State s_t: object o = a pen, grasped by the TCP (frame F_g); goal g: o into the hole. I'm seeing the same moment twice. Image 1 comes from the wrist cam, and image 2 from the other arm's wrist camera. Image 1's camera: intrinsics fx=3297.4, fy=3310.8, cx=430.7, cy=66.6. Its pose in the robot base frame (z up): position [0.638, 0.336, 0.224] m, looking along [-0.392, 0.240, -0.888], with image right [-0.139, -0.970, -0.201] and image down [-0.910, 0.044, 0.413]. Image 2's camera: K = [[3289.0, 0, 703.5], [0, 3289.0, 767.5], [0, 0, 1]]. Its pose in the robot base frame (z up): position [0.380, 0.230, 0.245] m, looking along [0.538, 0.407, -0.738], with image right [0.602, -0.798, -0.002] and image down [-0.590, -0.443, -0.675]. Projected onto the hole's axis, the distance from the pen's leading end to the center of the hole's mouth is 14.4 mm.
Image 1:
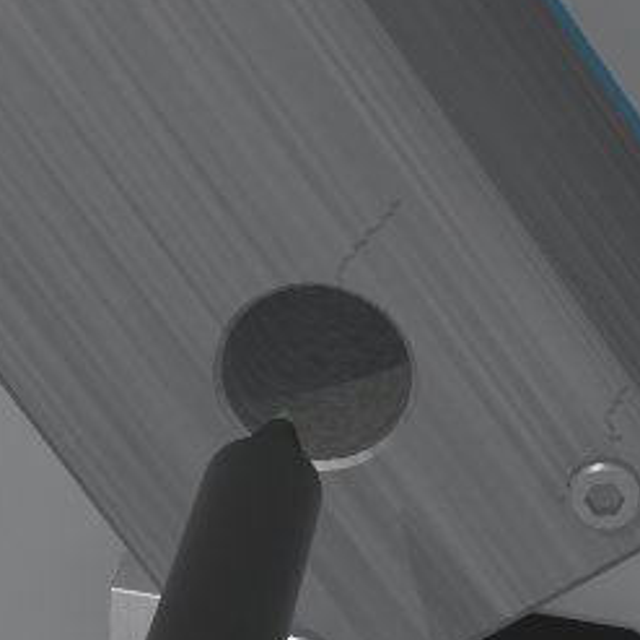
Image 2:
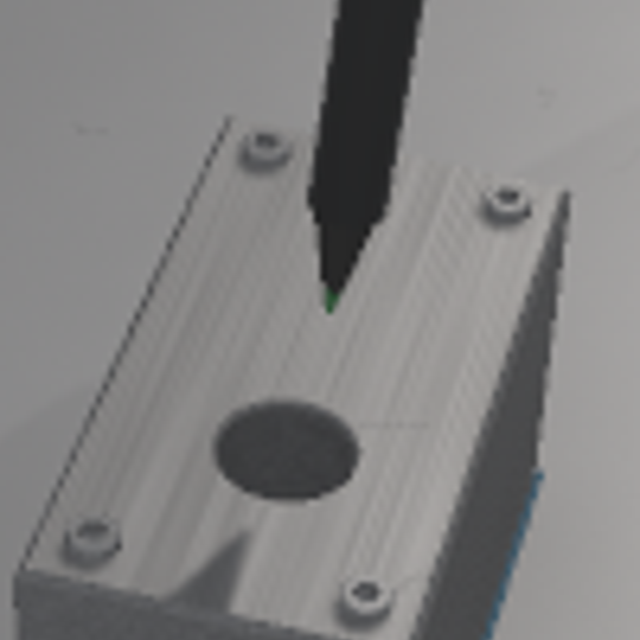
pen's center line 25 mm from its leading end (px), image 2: (367, 80)
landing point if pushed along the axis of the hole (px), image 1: (314, 316)
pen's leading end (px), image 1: (285, 415)
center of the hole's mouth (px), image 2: (286, 449)
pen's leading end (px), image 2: (329, 312)
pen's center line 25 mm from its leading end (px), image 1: (233, 586)
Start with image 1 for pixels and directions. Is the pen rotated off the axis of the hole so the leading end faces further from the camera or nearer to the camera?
further
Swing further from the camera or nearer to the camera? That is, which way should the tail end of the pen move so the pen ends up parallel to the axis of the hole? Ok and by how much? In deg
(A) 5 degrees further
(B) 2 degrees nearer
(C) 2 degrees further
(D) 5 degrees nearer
A
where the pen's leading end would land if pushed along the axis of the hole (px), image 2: (322, 429)
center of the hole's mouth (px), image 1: (315, 377)
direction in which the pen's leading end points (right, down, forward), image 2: [-0.21, 0.68, 0.71]
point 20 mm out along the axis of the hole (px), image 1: (274, 524)
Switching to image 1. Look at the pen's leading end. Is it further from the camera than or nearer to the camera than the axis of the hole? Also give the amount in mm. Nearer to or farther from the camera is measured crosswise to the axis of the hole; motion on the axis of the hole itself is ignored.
nearer, 4.2 mm
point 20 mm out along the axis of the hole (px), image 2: (294, 283)
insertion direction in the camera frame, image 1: [0.09, -0.35, 0.93]
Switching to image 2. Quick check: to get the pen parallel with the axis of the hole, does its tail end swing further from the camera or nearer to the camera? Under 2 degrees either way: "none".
nearer
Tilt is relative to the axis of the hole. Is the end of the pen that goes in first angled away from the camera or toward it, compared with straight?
toward
